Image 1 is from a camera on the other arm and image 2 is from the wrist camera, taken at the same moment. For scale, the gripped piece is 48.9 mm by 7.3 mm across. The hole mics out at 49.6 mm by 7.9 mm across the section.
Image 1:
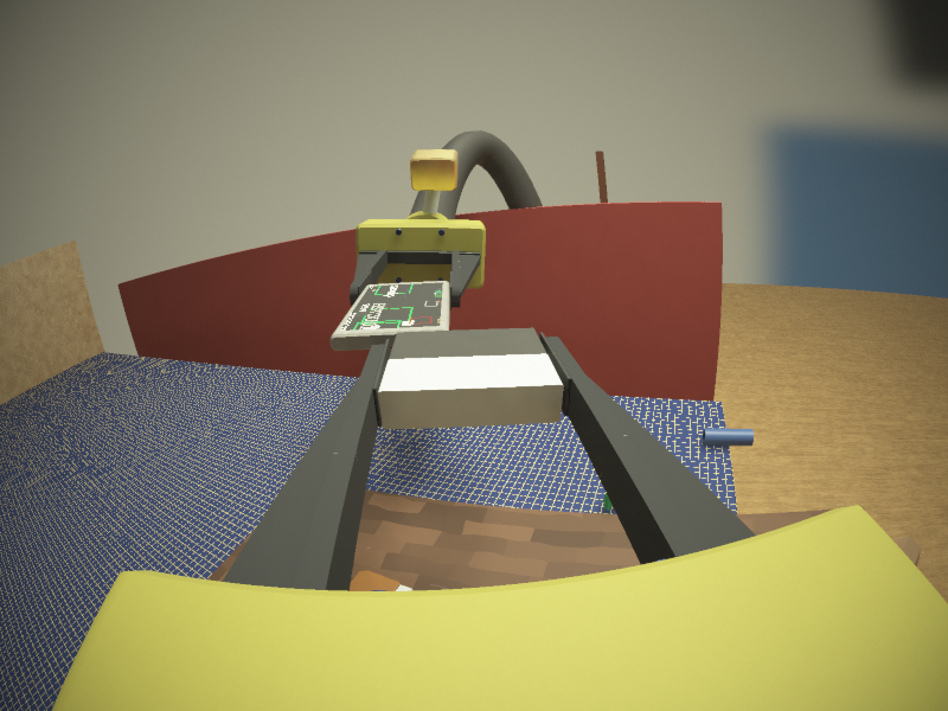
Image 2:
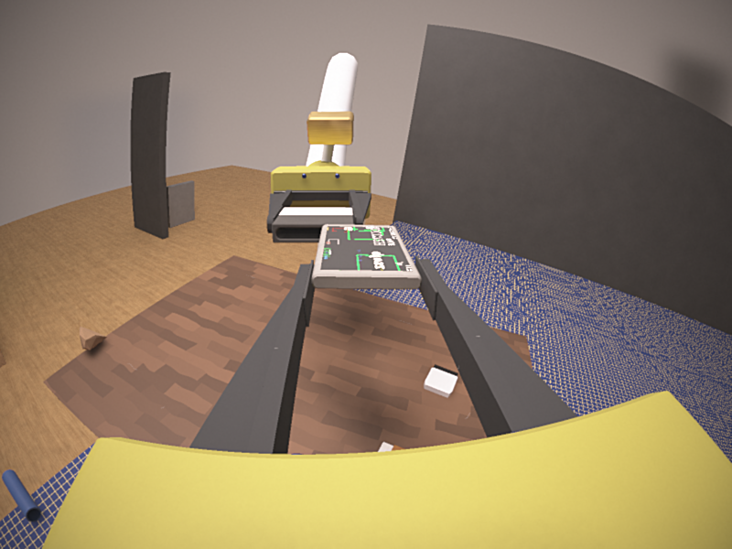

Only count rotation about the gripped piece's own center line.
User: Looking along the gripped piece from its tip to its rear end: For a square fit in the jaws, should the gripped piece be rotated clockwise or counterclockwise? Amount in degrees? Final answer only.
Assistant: 4° clockwise
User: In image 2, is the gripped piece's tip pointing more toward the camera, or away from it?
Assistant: away
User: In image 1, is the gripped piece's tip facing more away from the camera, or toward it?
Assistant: toward
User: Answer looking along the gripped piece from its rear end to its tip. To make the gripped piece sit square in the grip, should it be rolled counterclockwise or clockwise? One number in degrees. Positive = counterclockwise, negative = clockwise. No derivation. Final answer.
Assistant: 4
